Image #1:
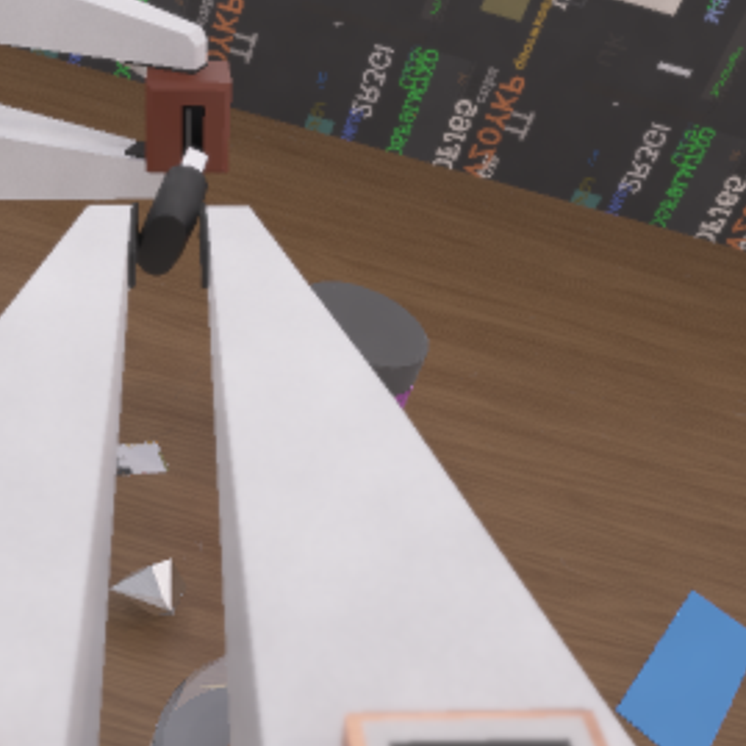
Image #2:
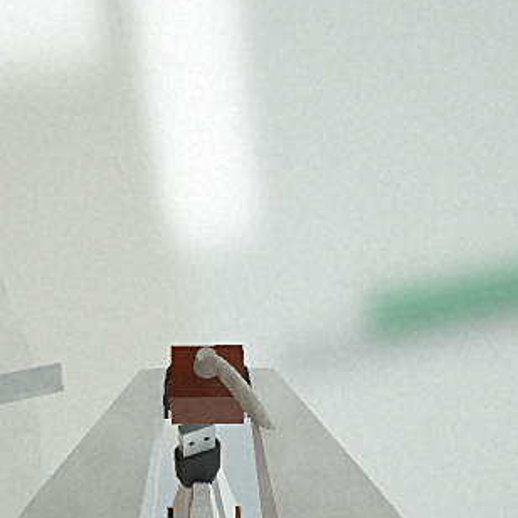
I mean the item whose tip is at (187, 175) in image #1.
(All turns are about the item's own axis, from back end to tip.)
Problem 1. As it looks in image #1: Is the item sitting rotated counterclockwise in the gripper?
No
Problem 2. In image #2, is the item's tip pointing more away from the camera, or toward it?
Toward
